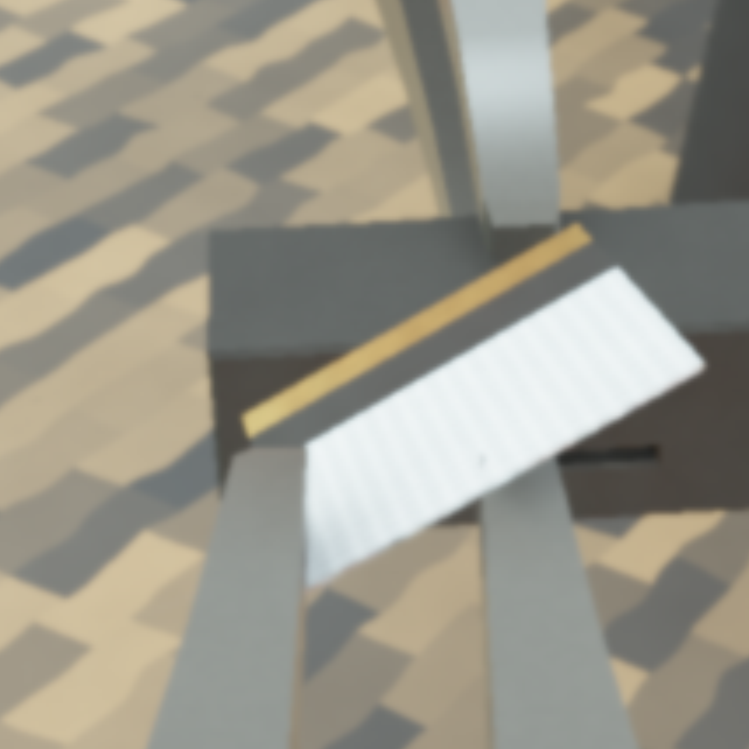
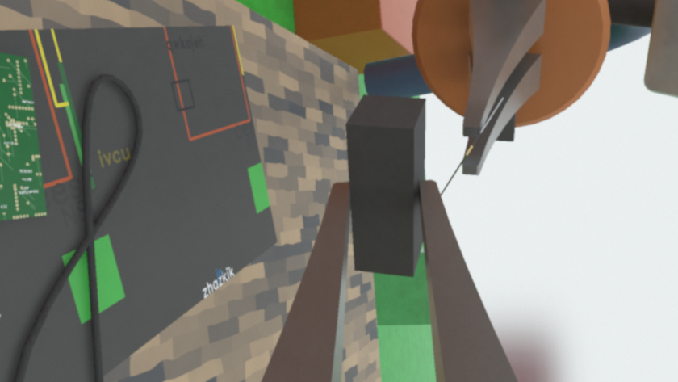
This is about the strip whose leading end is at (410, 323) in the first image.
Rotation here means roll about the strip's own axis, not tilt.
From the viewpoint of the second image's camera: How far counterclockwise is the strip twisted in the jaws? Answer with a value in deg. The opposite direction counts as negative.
-29

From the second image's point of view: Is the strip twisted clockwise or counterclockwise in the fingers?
Clockwise

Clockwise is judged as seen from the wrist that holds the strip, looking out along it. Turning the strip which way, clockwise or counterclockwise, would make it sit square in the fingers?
Clockwise
